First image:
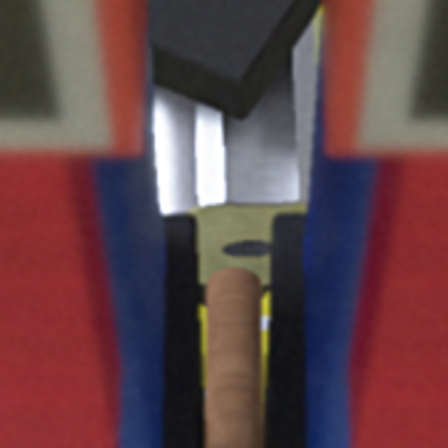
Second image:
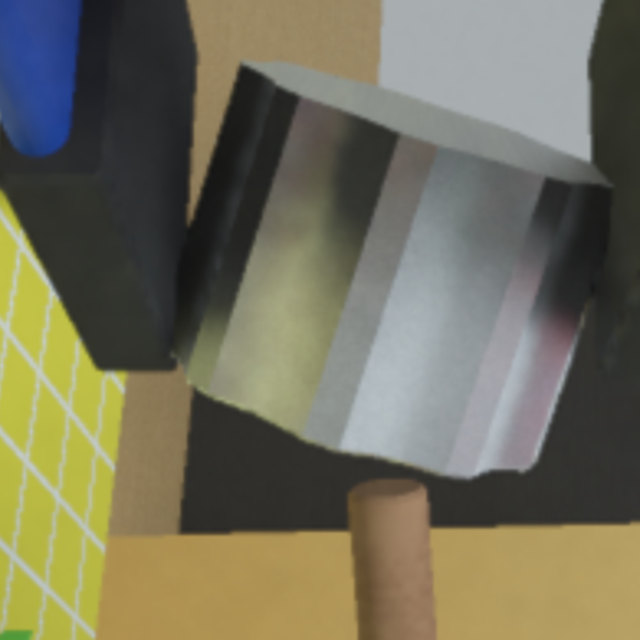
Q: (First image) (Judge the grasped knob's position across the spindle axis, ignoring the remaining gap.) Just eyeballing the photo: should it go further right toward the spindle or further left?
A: It should go further left.
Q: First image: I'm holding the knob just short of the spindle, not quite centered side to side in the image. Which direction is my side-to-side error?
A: Rightward.
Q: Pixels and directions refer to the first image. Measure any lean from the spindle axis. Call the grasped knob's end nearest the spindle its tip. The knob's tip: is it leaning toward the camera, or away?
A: away
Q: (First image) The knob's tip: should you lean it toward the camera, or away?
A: toward
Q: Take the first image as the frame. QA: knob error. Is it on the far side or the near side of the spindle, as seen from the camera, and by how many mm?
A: Far side, 2.5 mm
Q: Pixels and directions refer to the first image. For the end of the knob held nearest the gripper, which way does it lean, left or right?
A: left
